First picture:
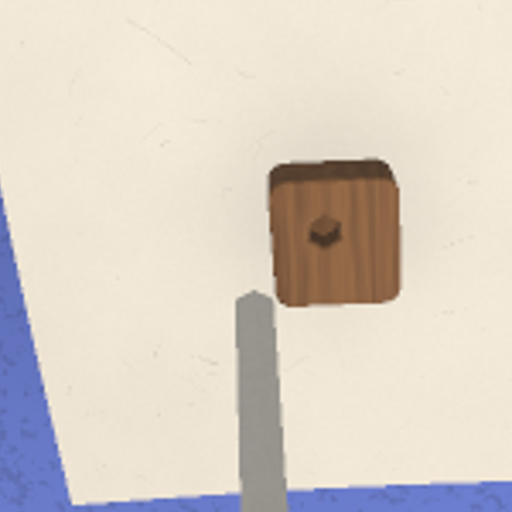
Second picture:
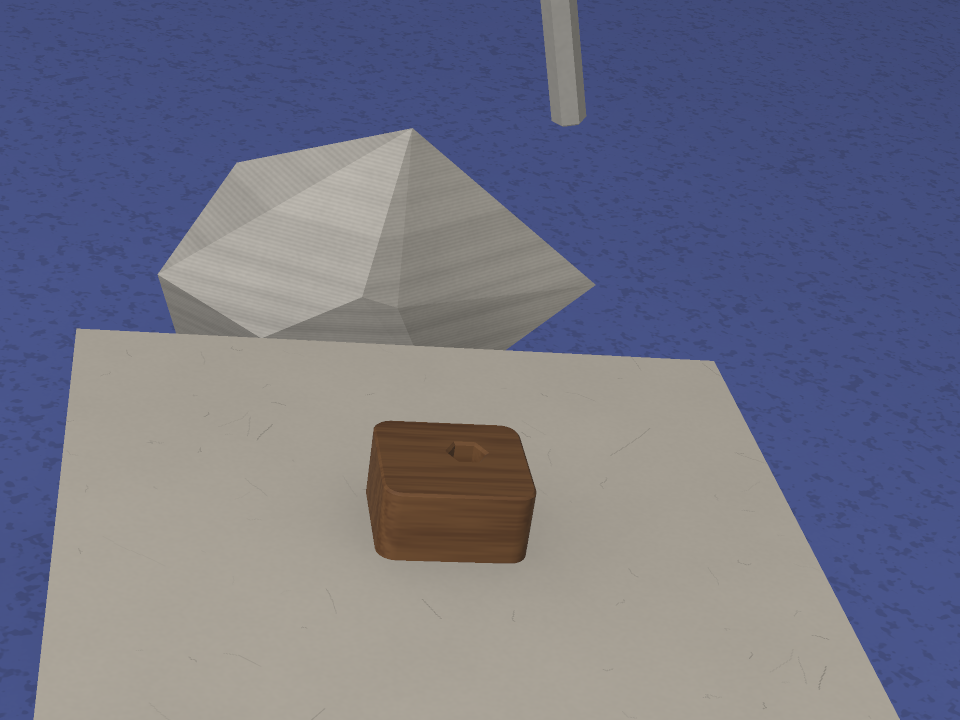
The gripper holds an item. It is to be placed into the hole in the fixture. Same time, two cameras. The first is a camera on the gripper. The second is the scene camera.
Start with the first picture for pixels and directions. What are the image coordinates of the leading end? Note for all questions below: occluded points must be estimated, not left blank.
(254, 306)
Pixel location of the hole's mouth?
(324, 232)
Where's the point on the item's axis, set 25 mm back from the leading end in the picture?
(262, 485)
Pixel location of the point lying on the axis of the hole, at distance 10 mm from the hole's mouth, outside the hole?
(327, 256)
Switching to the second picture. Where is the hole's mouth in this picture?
(467, 451)
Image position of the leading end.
(569, 120)
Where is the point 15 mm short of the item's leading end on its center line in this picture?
(559, 9)
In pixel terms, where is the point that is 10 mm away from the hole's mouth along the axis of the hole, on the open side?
(476, 387)
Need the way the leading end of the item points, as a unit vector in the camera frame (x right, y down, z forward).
[0.11, 0.85, 0.52]
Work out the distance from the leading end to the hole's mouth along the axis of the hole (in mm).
45.0 mm
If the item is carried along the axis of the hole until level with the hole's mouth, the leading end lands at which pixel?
(519, 421)
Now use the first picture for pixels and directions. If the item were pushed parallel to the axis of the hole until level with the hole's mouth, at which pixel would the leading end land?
(259, 180)
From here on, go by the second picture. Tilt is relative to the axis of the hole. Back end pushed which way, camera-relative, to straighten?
Away from the camera.
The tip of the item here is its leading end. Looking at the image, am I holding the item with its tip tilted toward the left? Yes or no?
No
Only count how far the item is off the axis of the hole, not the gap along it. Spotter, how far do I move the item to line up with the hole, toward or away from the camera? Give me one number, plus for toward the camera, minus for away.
+10.4 mm
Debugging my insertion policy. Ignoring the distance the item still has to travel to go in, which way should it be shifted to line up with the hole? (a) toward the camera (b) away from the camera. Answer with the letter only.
a
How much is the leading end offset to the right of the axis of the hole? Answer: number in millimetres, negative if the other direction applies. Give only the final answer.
6.5
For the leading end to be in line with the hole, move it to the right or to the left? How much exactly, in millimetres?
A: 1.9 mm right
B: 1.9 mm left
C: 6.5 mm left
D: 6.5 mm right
C
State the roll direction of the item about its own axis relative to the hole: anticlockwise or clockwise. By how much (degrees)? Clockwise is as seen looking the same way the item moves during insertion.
clockwise, 4 deg
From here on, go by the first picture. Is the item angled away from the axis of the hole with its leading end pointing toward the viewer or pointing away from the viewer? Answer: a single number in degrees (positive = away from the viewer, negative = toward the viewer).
-14
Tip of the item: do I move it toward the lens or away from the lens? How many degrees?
Away from the lens, 14°
